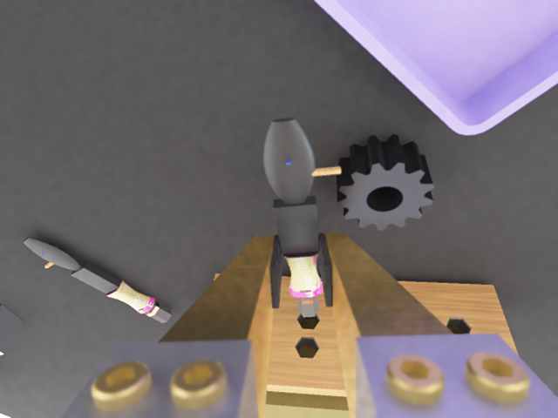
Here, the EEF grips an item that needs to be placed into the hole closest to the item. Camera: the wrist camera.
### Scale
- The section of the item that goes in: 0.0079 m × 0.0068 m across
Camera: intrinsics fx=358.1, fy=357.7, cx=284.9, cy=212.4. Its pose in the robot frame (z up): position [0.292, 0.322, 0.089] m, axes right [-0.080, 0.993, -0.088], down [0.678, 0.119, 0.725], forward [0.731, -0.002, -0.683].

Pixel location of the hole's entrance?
(308, 319)
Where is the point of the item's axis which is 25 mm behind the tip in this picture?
(303, 265)
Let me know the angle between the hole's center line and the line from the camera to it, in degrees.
27
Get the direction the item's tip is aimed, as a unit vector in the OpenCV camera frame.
[0.12, 0.74, 0.66]
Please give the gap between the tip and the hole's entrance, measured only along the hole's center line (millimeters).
12
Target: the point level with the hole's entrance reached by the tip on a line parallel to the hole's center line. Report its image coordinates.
(309, 324)
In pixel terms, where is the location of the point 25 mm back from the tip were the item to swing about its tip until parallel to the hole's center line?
(307, 270)
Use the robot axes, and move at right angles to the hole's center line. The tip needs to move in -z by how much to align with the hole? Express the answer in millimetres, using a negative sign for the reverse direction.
2
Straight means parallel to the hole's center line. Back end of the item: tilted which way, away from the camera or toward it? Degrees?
Away from the camera, 5°
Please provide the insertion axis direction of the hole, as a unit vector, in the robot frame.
[0.99, 0.14, 0.00]
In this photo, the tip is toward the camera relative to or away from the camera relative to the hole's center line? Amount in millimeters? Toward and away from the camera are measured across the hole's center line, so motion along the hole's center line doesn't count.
2 mm toward
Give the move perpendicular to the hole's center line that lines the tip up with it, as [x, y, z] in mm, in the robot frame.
[0.1, -0.4, -1.9]
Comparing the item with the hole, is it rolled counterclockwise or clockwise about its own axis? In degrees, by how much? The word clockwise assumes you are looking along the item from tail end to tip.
5° counterclockwise
